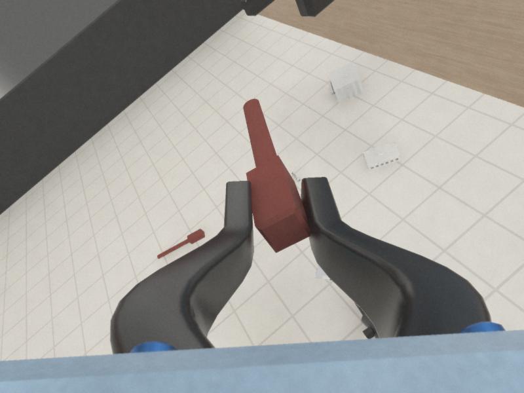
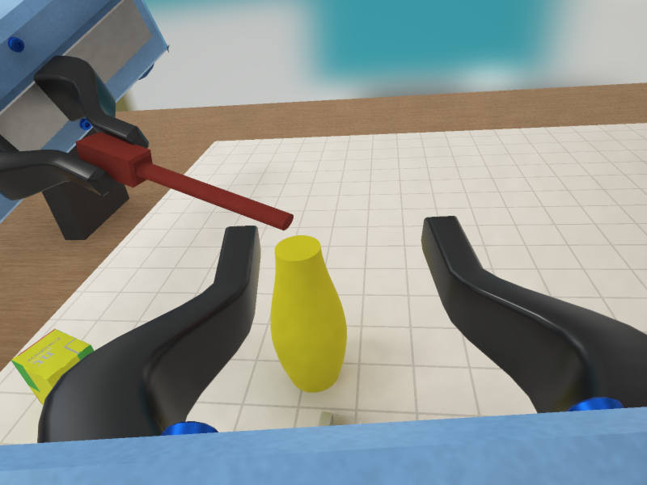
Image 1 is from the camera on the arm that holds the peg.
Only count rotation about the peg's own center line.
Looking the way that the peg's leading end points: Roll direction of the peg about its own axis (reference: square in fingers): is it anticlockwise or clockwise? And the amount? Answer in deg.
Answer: 28° anticlockwise
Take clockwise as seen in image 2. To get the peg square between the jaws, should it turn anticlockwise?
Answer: Yes
